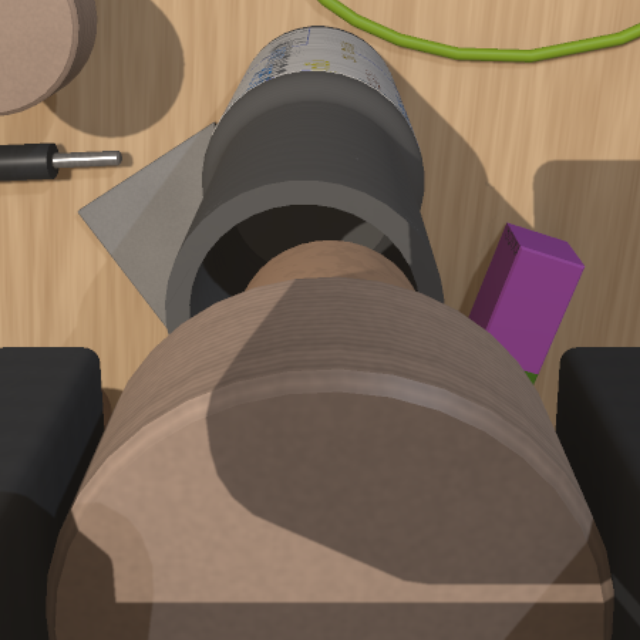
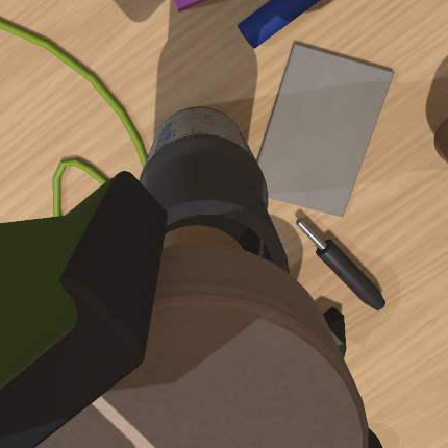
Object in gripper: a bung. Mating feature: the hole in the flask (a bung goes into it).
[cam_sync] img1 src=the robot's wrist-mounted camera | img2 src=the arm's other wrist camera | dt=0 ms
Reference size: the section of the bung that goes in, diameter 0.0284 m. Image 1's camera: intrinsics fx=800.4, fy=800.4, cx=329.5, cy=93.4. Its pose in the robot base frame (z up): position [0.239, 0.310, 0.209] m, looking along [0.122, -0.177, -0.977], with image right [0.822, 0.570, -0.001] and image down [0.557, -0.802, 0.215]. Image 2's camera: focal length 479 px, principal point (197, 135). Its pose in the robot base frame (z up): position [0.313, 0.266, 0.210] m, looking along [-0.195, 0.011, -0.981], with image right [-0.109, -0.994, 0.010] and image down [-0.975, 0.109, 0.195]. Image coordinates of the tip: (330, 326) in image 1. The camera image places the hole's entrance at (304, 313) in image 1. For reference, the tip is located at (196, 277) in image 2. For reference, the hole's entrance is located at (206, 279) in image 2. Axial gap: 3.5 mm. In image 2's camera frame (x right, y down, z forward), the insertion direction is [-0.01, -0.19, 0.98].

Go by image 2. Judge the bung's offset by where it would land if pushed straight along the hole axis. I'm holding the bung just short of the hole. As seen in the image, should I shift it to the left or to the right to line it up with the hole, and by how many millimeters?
To the right, 2.1 mm
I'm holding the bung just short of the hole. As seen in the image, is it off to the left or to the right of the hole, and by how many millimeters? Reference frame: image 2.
To the left, 2.1 mm
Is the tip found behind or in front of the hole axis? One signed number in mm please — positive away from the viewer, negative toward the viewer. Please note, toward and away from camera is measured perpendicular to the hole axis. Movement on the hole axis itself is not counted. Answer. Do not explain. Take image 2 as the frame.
-2.4
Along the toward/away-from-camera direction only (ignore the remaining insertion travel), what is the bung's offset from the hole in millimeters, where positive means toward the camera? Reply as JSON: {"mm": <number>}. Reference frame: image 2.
{"mm": 2.4}
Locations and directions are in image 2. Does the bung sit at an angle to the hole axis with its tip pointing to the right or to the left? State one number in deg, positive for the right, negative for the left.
0
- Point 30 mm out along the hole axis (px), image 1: (294, 476)
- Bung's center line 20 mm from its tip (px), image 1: (329, 430)
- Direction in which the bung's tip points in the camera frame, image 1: [0.00, -0.22, 0.98]
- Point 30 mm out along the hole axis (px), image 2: (212, 377)
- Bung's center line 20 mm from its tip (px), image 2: (197, 337)
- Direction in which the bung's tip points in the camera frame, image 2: [-0.01, -0.19, 0.98]
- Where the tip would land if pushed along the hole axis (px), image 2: (196, 269)
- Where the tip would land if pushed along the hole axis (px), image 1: (330, 312)
